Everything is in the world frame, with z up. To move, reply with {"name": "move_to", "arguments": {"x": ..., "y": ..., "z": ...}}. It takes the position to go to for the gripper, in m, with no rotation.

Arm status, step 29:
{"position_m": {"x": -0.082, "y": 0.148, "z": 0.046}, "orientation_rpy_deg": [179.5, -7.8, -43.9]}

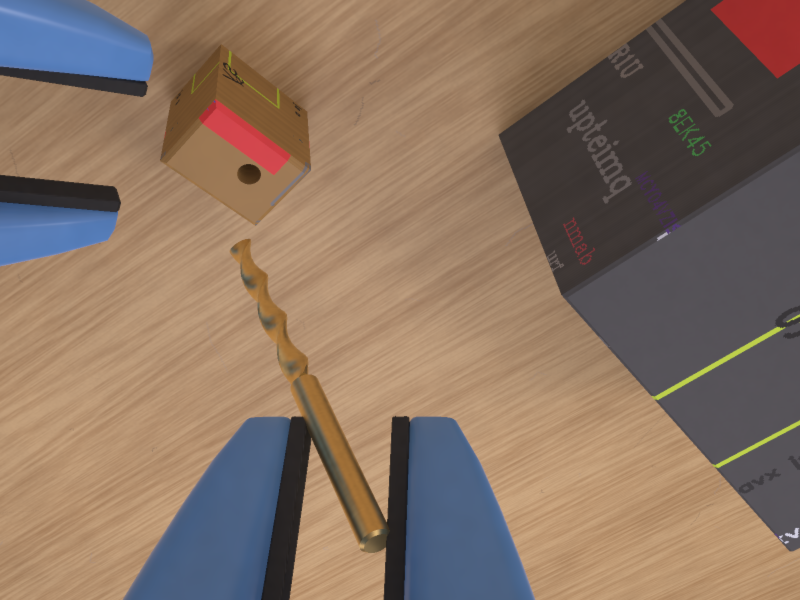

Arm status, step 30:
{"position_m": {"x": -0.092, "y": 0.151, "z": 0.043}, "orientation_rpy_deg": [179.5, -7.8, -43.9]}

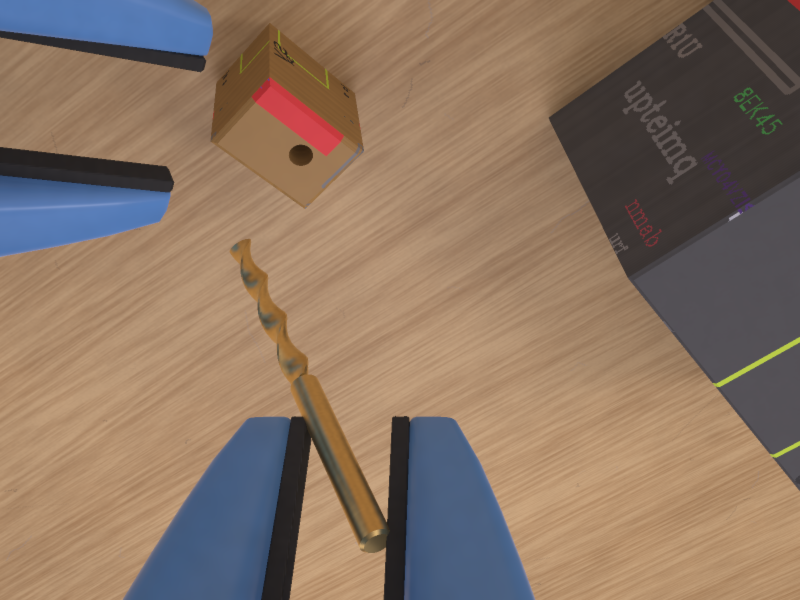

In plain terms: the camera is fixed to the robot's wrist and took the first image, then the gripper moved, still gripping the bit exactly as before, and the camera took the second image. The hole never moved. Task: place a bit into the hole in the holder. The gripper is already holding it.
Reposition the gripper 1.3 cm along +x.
{"name": "move_to", "arguments": {"x": -0.079, "y": 0.151, "z": 0.043}}
